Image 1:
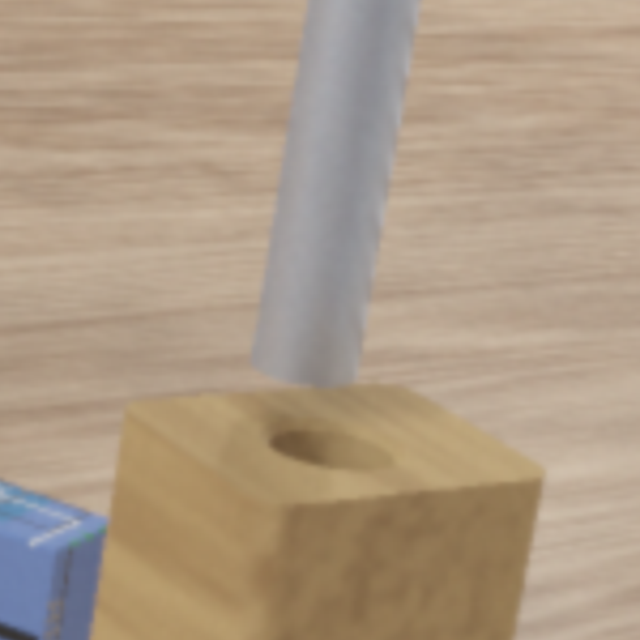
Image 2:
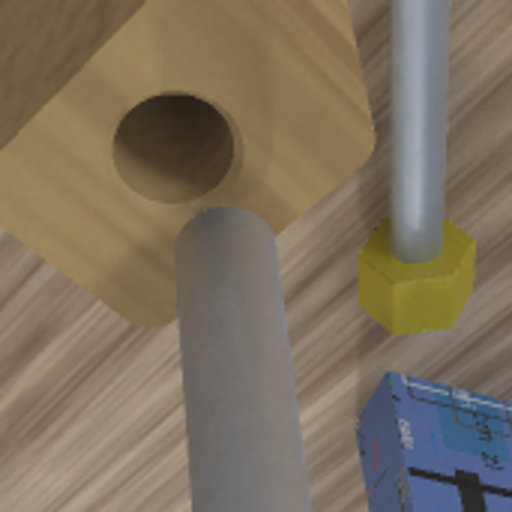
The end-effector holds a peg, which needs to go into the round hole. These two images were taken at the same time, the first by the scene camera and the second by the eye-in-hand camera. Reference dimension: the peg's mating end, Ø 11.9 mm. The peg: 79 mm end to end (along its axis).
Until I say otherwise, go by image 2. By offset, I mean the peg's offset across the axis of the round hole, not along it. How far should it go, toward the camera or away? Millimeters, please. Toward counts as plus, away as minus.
+9.7 mm
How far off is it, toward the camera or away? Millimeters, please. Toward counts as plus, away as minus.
-9.7 mm
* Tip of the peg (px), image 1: x=304, y=368
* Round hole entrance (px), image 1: x=333, y=443
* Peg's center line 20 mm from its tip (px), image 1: x=332, y=194
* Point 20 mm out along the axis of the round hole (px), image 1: x=363, y=266
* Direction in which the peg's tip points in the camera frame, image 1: [-0.18, 0.96, 0.23]
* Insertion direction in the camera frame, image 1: [-0.18, 0.96, 0.23]
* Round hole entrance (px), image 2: x=173, y=156
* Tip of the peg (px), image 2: x=224, y=250
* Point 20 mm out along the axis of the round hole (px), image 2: x=182, y=273
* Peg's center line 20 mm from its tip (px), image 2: x=237, y=371
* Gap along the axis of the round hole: 4.6 mm
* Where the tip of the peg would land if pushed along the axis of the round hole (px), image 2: x=222, y=225
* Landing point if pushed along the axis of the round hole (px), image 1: x=297, y=407
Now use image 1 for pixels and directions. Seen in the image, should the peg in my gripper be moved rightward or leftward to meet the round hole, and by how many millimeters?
Rightward, 4.4 mm
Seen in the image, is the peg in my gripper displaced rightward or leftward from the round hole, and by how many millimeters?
Leftward, 4.4 mm
